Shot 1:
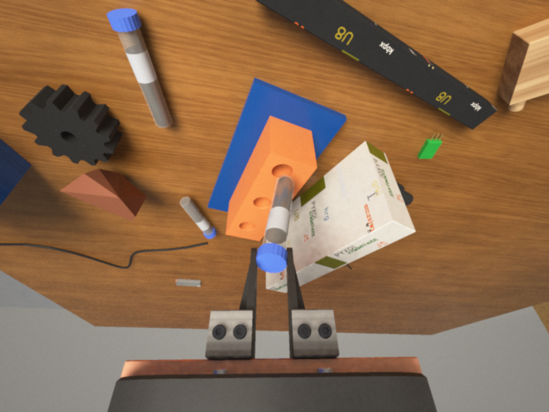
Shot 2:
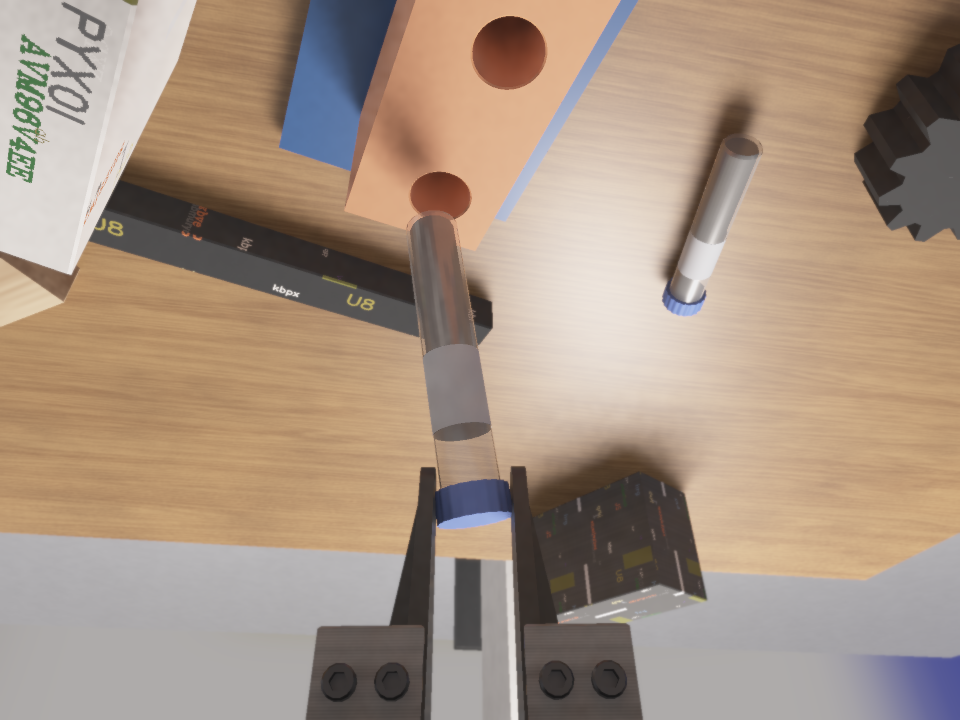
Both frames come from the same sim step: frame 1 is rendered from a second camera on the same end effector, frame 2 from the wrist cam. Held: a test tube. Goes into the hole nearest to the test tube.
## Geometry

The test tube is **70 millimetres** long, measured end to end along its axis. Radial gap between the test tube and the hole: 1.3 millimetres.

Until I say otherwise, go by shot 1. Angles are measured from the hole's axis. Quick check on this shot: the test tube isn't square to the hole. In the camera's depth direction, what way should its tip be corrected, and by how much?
Toward the camera, 14°
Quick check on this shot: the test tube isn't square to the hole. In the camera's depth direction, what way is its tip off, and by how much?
Away from the camera, 14°
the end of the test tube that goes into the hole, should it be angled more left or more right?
left
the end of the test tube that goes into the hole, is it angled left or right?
right
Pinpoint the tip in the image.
(285, 181)
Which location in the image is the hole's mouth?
(282, 171)
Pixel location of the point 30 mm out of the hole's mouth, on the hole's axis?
(283, 205)
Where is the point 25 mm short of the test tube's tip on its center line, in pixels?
(281, 204)
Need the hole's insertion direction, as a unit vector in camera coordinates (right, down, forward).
[-0.01, -0.80, 0.60]
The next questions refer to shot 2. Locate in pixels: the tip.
(430, 224)
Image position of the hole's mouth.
(440, 197)
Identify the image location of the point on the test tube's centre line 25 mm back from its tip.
(445, 317)
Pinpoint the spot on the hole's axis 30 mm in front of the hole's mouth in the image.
(436, 287)
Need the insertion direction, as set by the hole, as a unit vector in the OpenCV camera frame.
[-0.01, -0.80, 0.60]
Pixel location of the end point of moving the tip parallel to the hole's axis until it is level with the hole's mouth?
(432, 198)
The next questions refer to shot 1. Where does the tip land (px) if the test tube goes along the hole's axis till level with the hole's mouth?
(285, 171)
